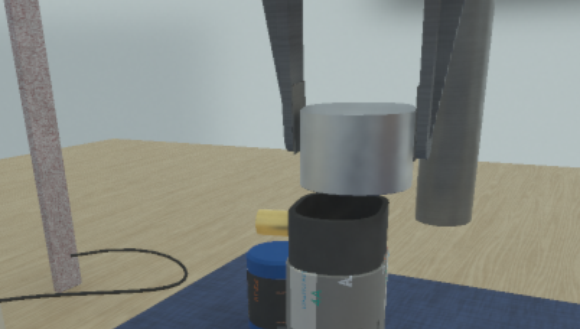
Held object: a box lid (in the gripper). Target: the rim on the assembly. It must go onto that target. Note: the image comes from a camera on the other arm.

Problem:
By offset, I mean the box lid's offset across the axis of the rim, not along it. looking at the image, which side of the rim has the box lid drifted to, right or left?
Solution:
right

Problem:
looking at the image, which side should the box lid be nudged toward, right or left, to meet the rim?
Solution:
left
